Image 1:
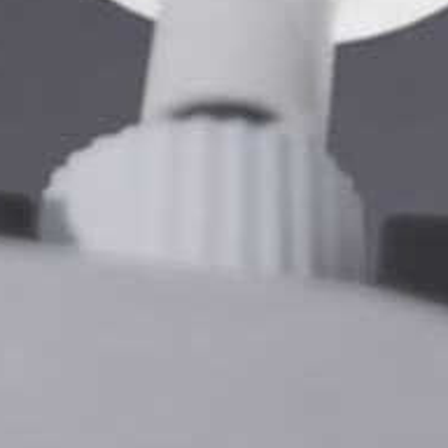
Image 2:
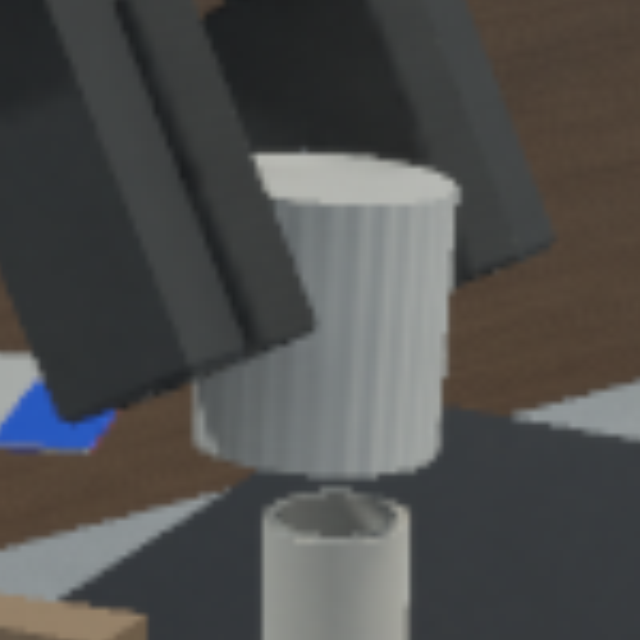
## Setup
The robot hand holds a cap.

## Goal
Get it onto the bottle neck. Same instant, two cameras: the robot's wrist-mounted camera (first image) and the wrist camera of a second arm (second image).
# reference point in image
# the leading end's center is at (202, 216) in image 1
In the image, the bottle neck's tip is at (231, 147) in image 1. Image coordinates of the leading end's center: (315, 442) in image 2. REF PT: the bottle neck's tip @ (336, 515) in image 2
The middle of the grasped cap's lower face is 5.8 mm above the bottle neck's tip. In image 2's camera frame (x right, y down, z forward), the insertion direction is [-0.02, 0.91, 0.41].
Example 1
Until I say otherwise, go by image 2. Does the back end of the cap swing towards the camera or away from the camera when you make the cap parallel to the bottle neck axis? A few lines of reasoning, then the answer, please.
If it were straight, the cap would be seen about 70° from end-on
It's seen about 74° from end-on
Its back end leans 74 - 70 = 4° away from the camera, so its leading end points towards the camera
=> Towards

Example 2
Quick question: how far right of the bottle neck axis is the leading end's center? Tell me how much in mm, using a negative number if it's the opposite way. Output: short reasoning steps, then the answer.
Leading end at (315, 442), bottle neck at (336, 515)
Gap along the axis ≈ 5.8 mm
Pushed straight on, it lands at (315, 515)
Its miss has a component of 20.5 px left
Scale that way ≈ 13.47 px/mm
Offset = 20.5 / 13.47 = 1.5 mm
=> -1.5

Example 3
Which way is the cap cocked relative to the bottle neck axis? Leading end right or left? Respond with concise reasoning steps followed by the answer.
Leading end at (315, 442)
10 mm back along its center line: (324, 310)
If it were straight, that would be at (316, 312)
The difference has a component of 7.9 px right
At about 13.77 px/mm, that's 7.9 / 13.77 = 0.6 mm
Its back end leans asin(0.6 / 10) = 3° that way, so its leading end points left
=> Left

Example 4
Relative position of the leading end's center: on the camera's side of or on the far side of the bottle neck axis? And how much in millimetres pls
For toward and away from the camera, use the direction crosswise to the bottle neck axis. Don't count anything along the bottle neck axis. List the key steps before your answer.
Image 2: leading end at (315, 442), bottle neck at (336, 515)
Image 1: leading end at (202, 216), bottle neck at (231, 147)
Let g be the gap along the axis, d the offset away from image 2's camera, and s the offset to the right in image 2
s ≈ -1.5 mm
In image 2 it looks 5.3 mm out along the axis: 0.93 g + 0.36 d = 5.3
In image 1 it looks -1.2 mm across the axis (right is positive): 0.75 d + 0.67 s = -1.2
Solving: g = 5.8 mm, d = -0.3 mm
=> Camera's side, 0.3 mm

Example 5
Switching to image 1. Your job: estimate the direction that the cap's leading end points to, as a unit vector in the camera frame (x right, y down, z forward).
[-0.02, -0.82, 0.57]

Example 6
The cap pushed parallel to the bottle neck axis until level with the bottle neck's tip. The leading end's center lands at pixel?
(212, 134)

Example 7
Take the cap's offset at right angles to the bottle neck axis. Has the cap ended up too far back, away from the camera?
No

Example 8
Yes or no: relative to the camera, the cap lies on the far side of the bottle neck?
No

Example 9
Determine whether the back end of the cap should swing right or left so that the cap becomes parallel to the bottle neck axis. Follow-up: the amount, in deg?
Left, 5°

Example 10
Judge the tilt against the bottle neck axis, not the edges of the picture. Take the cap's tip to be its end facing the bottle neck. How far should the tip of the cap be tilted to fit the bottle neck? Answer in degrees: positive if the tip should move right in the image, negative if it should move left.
+5°
